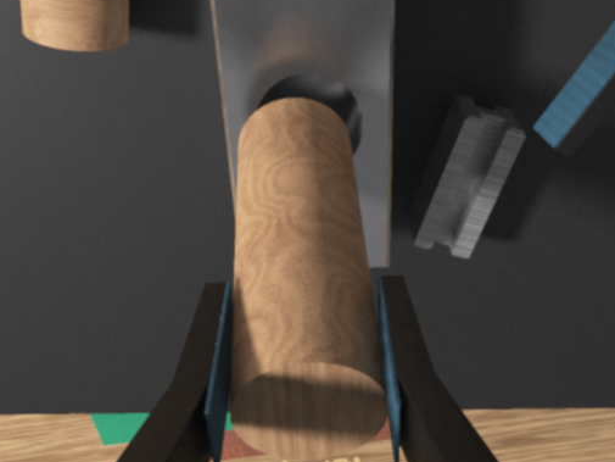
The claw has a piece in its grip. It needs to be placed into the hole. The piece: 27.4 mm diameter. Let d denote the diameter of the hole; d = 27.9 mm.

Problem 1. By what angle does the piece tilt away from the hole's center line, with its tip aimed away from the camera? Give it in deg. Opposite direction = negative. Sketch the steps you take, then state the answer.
Tip at (294, 148)
50 mm back along its center line: (302, 290)
If it were straight, that would be at (291, 254)
The difference has a component of 38.2 px away from the camera
At about 4.35 px/mm, that's 38.2 / 4.35 = 8.8 mm
Its rear end leans asin(8.8 / 50) = 10° that way, so its tip points towards the camera
So: -10

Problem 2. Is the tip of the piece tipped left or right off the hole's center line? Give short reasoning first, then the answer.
Tip at (294, 148)
50 mm back along its center line: (302, 290)
If it were straight, that would be at (291, 254)
The difference has a component of 11.7 px right
At about 5.12 px/mm, that's 11.7 / 5.12 = 2.3 mm
Its rear end leans asin(2.3 / 50) = 3° that way, so its tip points left
So: left

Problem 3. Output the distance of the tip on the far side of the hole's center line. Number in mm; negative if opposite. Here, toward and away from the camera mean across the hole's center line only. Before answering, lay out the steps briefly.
Tip at (294, 148), hole at (308, 127)
Gap along the axis ≈ 12.4 mm
Pushed straight in, it lands at (295, 129)
Its miss has a component of 1.8 px away from the camera
Scale that way ≈ 3.74 px/mm
Offset = 1.8 / 3.74 = 0.5 mm
So: 0.5
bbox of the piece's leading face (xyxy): [238, 98, 350, 194]
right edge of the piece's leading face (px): (350, 148)
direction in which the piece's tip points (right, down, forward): [-0.06, -0.73, 0.69]
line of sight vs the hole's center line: 22 deg
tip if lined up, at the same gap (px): (308, 147)
